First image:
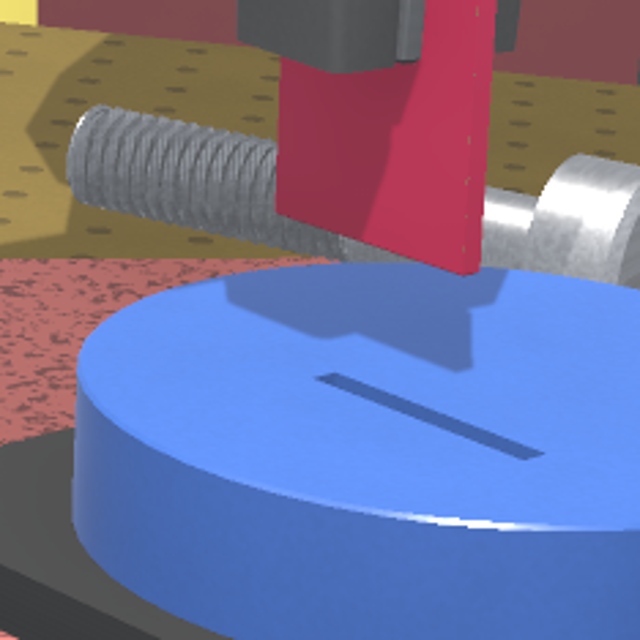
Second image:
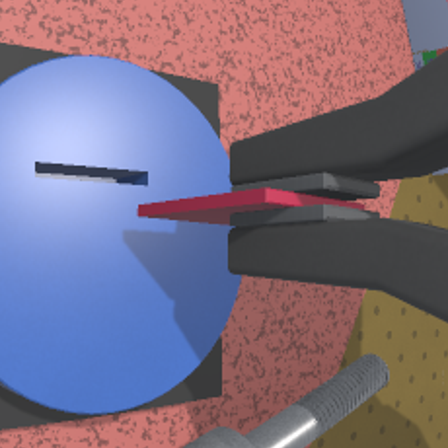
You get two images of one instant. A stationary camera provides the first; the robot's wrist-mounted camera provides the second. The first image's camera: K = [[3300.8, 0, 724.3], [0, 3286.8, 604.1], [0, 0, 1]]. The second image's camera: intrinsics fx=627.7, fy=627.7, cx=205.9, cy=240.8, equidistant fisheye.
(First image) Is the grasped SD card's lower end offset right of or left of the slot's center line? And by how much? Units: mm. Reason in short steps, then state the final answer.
Leading end at (375, 243), slot at (427, 415)
Gap along the axis ≈ 10.0 mm
Pushed straight in, it lands at (367, 350)
Its miss has a component of 64.2 px left
Scale that way ≈ 11.55 px/mm
Offset = 64.2 / 11.55 = 5.6 mm
=> Left, 5.6 mm

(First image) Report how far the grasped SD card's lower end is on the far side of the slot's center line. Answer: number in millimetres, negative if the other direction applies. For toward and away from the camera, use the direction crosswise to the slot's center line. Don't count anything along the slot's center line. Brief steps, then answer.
The first image: leading end at (375, 243), slot at (427, 415)
The second image: leading end at (189, 216), slot at (94, 174)
Let g be the gap along the axis, d the offset away from the first image's camera, and s the offset to the right in the first image
s ≈ -5.6 mm
In the first image it looks 14.8 mm out along the axis: 0.94 g + 0.33 d = 14.8
In the second image it looks 12.0 mm across the axis (down is positive): 0.9 d + 0.44 s = 12.0
Solving: g = 10.1 mm, d = 16.1 mm
=> +16.1

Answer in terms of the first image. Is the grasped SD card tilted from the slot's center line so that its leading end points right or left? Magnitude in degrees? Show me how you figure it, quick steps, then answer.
Leading end at (375, 243)
10 mm back along its center line: (380, 132)
If it were straight, that would be at (382, 133)
The difference has a component of 2.5 px left
At about 11.57 px/mm, that's 2.5 / 11.57 = 0.2 mm
Its back end leans asin(0.2 / 10) = 1° that way, so its leading end points right
=> Right, 1 degree

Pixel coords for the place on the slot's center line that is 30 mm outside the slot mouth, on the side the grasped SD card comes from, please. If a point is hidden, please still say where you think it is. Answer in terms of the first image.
(454, 69)

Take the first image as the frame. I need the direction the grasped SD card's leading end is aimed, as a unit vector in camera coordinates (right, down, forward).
[-0.08, 0.93, 0.36]

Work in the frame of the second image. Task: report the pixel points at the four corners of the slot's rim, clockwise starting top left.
(35, 161), (148, 171), (148, 185), (34, 177)

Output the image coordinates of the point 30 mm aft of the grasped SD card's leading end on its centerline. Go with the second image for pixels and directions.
(311, 204)

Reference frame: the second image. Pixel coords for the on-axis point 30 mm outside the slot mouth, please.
(190, 150)

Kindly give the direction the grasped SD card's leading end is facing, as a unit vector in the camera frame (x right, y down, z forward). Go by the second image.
[-0.65, 0.03, 0.76]

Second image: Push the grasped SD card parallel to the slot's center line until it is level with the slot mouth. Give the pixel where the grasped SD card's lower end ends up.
(159, 219)

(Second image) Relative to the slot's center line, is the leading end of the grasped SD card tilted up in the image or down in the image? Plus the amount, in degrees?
0 degrees
